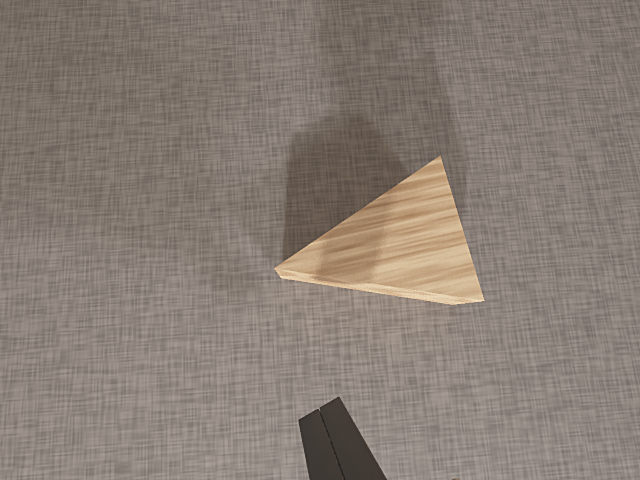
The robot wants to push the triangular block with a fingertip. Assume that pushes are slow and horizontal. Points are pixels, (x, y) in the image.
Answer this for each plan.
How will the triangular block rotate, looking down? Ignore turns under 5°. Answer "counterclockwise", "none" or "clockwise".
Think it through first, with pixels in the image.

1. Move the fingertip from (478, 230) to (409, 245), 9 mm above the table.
Center of mass: (391, 247)
The line of the push goes through the center of mass.
That leaves almost no lever to turn it.
Answer: none
